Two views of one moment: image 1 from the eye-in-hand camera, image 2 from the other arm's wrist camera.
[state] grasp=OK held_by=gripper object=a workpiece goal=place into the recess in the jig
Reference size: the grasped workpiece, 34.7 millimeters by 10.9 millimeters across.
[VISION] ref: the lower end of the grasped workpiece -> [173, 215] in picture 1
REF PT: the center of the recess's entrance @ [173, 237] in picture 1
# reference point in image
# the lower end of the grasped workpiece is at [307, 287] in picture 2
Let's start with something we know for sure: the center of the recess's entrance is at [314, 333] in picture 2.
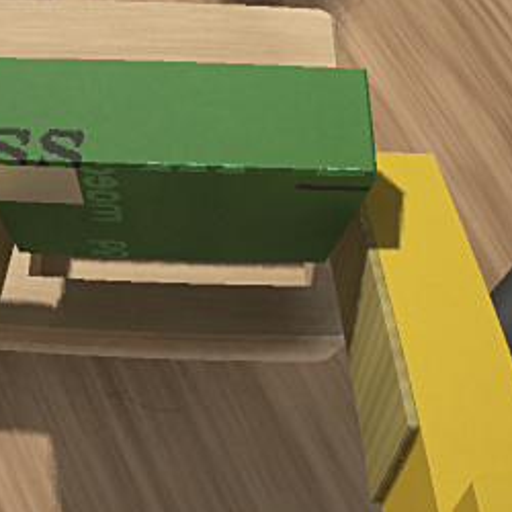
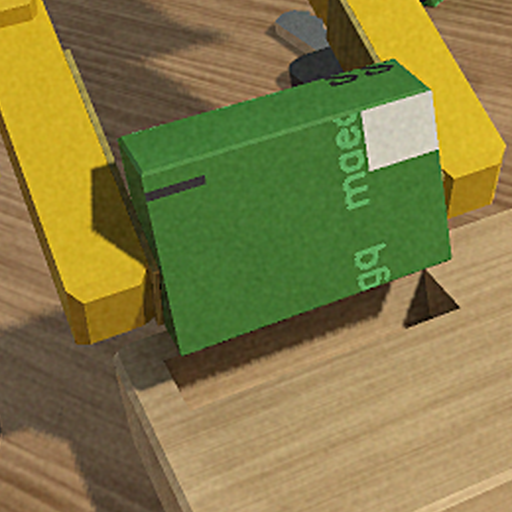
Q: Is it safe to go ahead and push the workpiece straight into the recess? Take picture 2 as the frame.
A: Yes. It's lined up and straight, so guide it straight in.
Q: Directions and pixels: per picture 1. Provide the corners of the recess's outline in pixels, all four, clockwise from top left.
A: [37, 189], [312, 198], [316, 285], [28, 276]
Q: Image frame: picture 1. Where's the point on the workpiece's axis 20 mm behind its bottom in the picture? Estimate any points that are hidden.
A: [175, 135]
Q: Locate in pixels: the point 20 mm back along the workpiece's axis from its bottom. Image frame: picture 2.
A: [282, 145]
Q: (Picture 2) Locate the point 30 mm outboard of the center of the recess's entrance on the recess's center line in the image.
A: [277, 123]
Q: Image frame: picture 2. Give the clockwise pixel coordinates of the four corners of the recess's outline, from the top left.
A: [163, 360], [423, 266], [460, 307], [189, 410]
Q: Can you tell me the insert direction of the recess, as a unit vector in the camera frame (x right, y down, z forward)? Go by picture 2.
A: [0.07, 0.90, 0.42]
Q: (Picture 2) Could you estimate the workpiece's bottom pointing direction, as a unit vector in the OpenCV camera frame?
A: [0.07, 0.90, 0.42]
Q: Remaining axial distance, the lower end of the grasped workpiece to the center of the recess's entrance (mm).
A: 7.1 mm
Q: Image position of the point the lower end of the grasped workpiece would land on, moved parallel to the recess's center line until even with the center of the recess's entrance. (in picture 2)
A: [315, 334]
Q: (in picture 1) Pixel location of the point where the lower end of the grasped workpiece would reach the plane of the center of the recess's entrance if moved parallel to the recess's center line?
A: [172, 236]
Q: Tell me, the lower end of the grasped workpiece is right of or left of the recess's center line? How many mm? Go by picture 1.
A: Left, 0.1 mm
